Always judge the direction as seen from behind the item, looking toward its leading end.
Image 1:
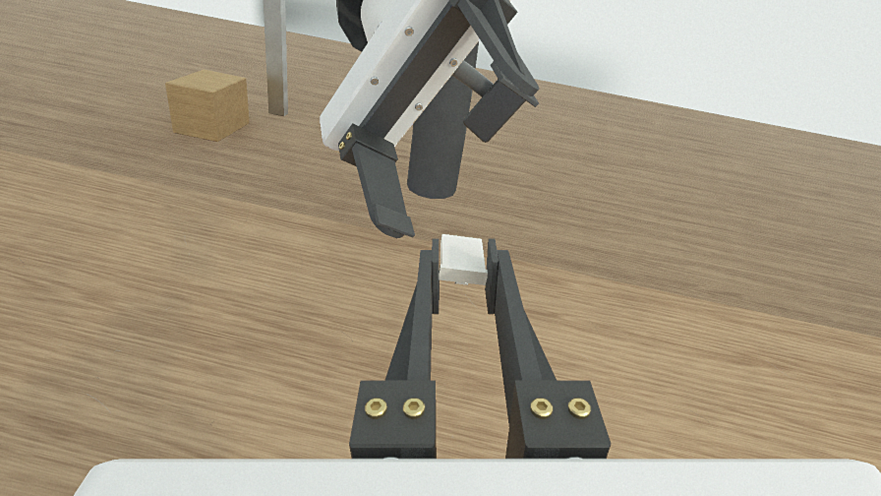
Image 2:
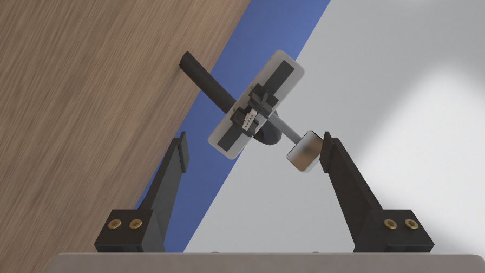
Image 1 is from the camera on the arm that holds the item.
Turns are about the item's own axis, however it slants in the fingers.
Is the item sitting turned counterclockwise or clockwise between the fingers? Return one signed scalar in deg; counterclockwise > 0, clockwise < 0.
-9
